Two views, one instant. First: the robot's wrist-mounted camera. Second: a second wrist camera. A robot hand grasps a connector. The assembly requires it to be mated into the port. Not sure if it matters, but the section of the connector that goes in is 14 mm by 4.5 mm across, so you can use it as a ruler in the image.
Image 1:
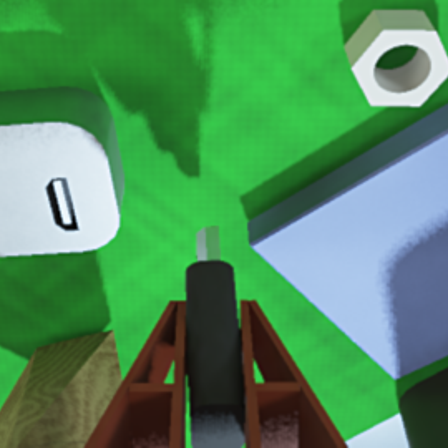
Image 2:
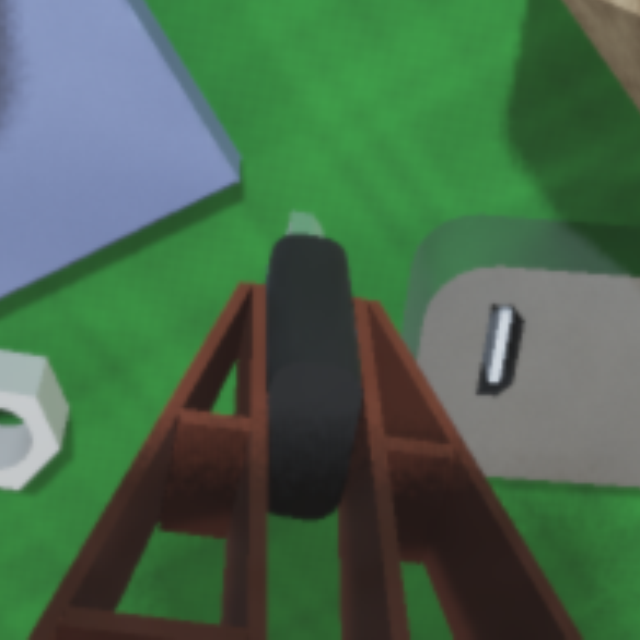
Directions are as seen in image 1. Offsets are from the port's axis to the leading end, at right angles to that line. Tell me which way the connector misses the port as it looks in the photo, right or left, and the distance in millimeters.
Right, 30 millimeters
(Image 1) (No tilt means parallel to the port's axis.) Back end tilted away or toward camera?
away
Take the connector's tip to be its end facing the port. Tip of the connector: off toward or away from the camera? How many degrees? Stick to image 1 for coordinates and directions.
Toward, 6°
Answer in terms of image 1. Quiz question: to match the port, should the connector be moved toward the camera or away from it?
Toward it
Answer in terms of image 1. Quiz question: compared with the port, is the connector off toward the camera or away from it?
Away from it
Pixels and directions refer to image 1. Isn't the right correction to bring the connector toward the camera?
Yes
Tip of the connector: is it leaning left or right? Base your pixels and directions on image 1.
Left.
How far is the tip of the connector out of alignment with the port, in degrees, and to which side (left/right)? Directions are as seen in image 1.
3 degrees, left
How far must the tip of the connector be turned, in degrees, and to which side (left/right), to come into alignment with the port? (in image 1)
3 degrees, right
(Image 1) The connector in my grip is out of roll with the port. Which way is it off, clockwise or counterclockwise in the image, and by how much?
Clockwise, by 4°.
